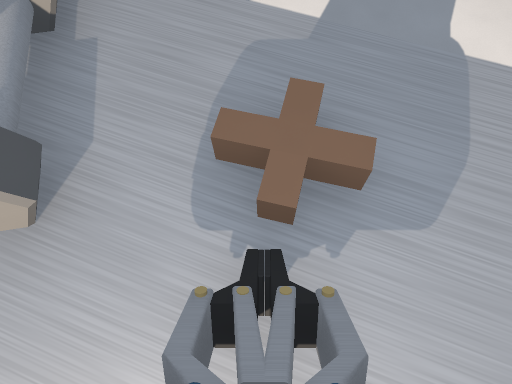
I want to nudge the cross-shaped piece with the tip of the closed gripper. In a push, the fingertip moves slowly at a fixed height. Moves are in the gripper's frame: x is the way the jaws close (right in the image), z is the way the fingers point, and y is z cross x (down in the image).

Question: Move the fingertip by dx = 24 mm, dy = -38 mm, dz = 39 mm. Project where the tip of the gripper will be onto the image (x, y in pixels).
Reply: (310, 162)

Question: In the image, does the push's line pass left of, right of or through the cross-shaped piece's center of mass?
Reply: Right of it

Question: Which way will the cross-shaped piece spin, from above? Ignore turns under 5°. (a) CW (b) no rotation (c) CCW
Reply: c
